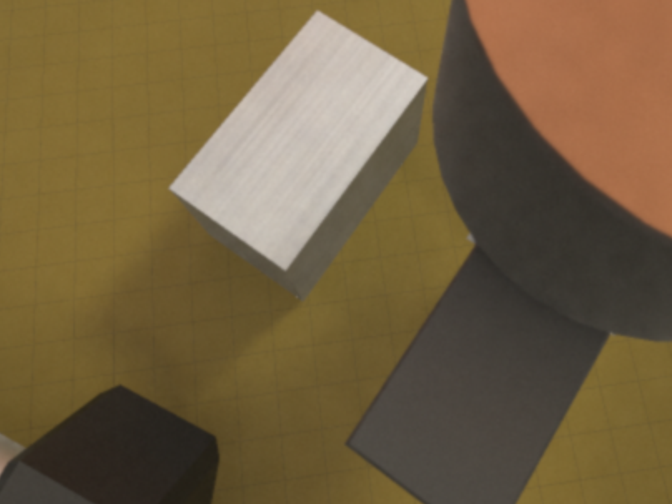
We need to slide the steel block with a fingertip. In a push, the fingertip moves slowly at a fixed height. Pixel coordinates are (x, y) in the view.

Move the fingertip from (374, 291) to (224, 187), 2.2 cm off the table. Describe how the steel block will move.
It slides, and turns clockwise by about 50° (seen from above).

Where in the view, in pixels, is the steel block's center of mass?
(310, 162)

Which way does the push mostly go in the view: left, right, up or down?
left
